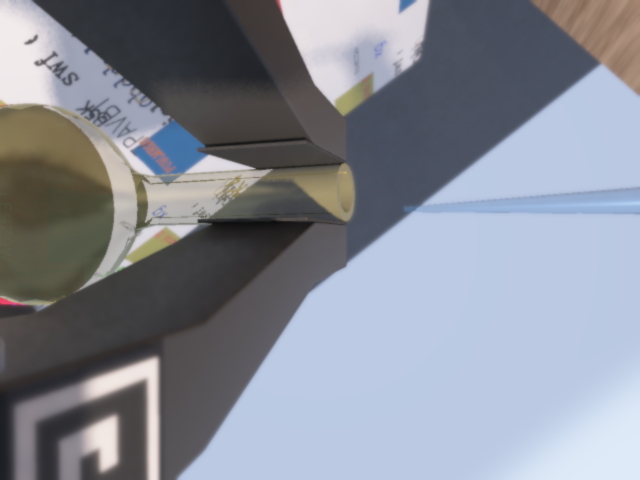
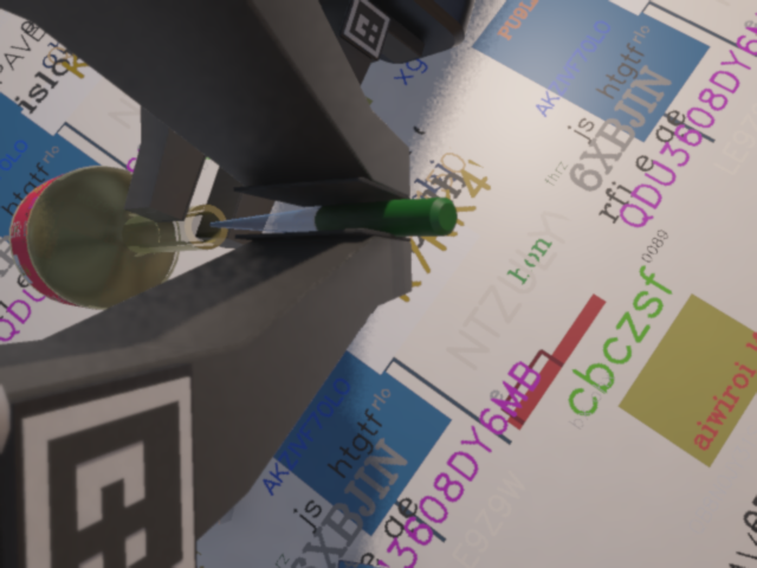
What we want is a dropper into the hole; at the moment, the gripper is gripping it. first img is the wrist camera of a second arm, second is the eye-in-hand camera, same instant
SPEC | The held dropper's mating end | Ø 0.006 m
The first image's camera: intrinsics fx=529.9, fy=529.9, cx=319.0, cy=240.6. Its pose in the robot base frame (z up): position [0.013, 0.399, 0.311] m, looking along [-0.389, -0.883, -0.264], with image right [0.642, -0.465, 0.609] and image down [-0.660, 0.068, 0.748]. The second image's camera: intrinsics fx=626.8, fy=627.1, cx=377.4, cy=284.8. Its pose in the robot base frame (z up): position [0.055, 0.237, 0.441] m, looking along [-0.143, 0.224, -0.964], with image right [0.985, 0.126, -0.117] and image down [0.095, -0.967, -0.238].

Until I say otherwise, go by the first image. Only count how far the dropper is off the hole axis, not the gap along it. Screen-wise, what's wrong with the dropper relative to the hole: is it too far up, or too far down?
It's too far down on the screen.
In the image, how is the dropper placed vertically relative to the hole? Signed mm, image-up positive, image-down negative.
-4.3 mm
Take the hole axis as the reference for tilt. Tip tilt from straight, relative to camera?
2° toward the camera.
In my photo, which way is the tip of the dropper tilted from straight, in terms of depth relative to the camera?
Toward the camera
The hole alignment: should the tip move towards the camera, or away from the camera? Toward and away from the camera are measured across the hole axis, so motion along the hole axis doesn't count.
towards
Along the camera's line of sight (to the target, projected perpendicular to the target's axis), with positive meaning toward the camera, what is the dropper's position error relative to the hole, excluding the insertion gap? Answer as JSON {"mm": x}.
{"mm": -1.3}
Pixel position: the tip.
(404, 209)
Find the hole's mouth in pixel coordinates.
(346, 192)
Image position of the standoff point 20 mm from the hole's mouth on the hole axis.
(434, 188)
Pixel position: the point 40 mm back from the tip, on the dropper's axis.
(605, 201)
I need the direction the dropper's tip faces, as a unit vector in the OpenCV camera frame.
[-0.94, 0.02, 0.33]
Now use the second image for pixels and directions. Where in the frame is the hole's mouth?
(206, 227)
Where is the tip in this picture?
(211, 224)
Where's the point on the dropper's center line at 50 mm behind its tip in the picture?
(315, 221)
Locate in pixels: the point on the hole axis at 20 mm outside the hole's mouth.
(239, 223)
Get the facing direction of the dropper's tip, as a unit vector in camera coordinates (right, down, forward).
[-0.64, -0.06, 0.77]
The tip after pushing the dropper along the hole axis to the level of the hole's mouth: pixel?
(192, 227)
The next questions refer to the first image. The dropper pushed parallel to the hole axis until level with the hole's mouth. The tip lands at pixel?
(348, 211)
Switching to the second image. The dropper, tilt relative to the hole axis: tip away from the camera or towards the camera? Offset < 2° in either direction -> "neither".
neither
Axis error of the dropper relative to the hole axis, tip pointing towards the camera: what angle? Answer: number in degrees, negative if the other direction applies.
0
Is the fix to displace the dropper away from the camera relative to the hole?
Yes
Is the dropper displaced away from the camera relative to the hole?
No
